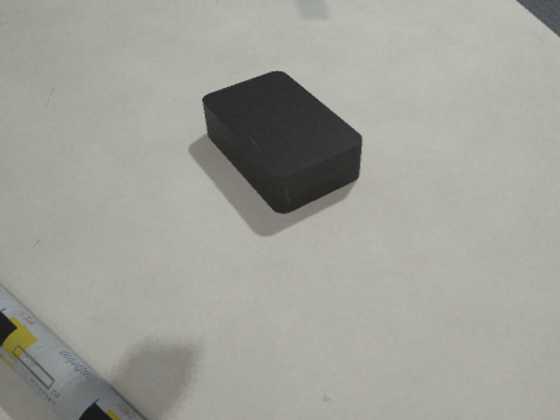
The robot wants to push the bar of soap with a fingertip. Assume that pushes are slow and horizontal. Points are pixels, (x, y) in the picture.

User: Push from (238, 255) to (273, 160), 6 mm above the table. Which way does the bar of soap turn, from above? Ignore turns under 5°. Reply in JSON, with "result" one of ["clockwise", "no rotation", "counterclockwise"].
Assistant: {"result": "counterclockwise"}
